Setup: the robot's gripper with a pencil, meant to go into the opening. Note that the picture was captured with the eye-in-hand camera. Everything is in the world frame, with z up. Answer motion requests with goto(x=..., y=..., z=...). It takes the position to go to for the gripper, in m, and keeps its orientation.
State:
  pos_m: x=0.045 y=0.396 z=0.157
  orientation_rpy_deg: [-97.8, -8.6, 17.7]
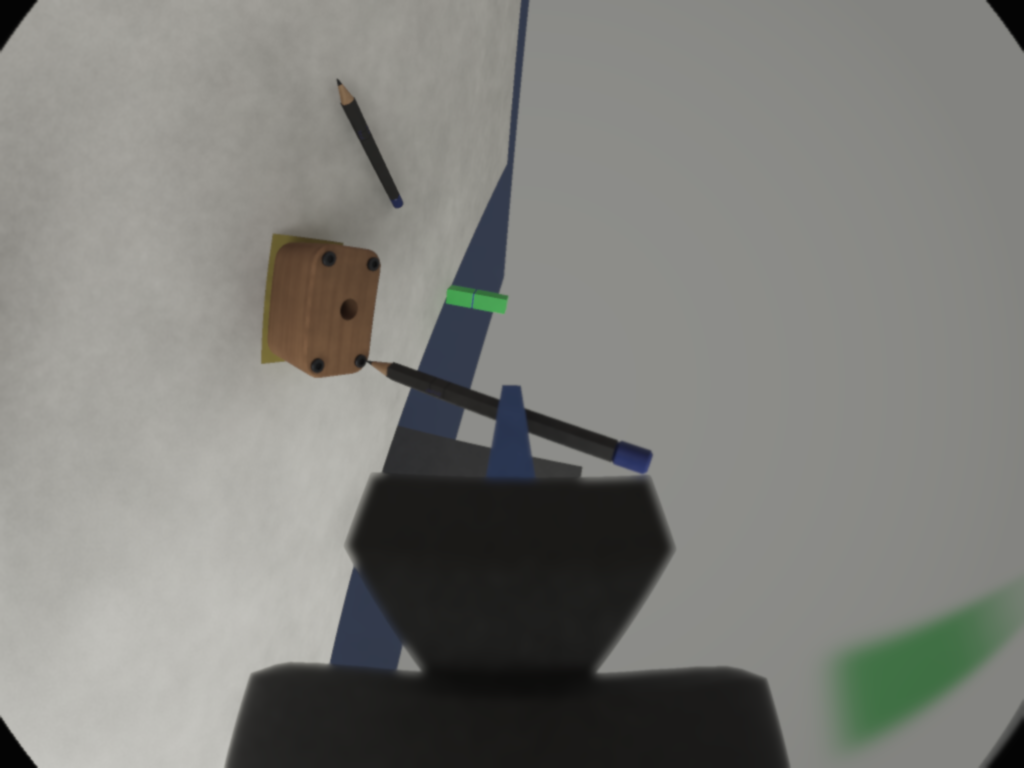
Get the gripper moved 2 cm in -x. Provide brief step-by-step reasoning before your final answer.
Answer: Now at x=0.045 y=0.396 z=0.157
Move by x=-0.020 y=0.000 z=0.000
x: 0.045 - 0.020 = 0.025
y: 0.396 + 0.000 = 0.396
z: 0.157 + 0.000 = 0.157
=> goto(x=0.025, y=0.396, z=0.157)
